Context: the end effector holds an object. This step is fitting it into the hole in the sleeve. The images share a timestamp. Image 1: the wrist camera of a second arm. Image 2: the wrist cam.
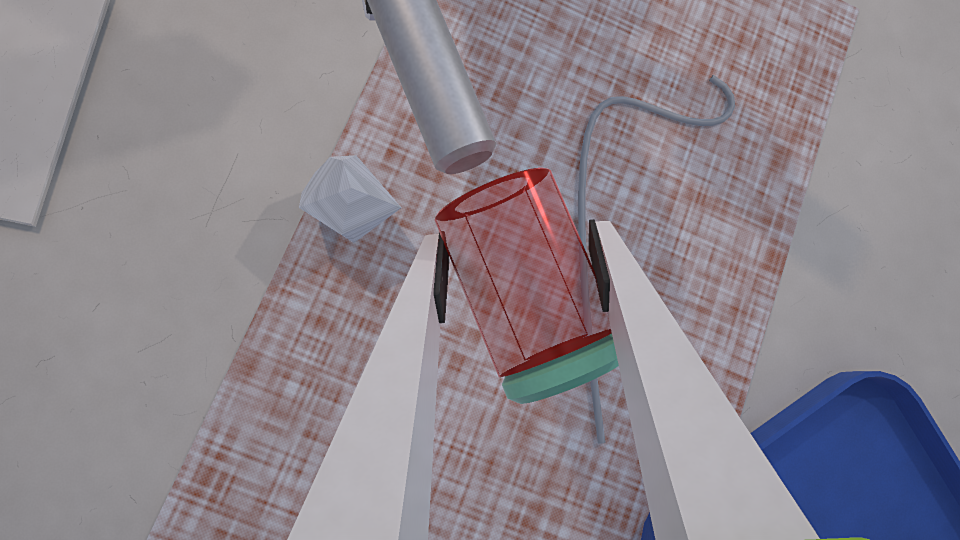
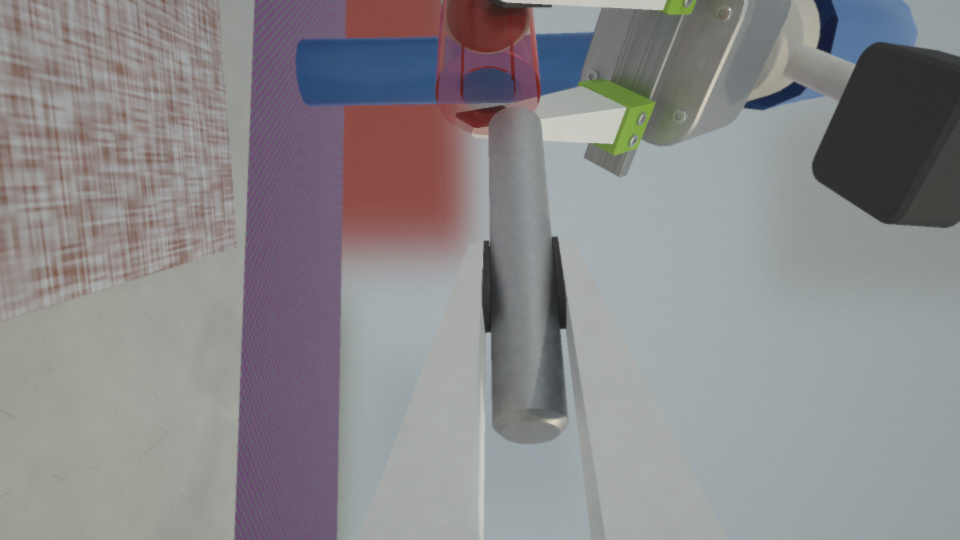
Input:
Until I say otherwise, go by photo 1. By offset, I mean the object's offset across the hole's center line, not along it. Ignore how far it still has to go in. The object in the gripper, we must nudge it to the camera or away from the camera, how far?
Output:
Away from the camera, 6.8 mm.

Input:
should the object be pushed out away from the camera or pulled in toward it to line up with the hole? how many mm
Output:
pushed out away from the camera, 6.8 mm

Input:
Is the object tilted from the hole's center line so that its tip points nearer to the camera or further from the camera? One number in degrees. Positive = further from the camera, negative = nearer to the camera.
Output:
0
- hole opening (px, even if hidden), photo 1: (492,195)
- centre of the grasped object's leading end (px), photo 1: (468,163)
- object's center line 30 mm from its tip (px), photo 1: (409,19)
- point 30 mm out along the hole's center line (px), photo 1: (434,58)
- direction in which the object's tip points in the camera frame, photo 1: [0.37, 0.92, -0.10]
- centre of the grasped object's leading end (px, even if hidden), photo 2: (514,124)
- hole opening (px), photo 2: (488,95)
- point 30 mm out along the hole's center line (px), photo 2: (489,189)
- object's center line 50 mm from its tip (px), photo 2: (524,305)
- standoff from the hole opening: 5.9 mm
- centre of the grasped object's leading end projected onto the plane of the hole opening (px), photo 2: (513,107)
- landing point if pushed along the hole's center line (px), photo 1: (480,192)

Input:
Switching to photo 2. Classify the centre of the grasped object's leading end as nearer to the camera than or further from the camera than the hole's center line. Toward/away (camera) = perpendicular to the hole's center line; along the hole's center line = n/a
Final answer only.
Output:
further

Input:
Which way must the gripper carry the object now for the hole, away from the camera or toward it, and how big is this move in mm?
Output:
Toward the camera, 3.8 mm.

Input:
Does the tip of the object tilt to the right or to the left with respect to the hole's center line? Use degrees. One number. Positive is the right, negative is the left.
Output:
0
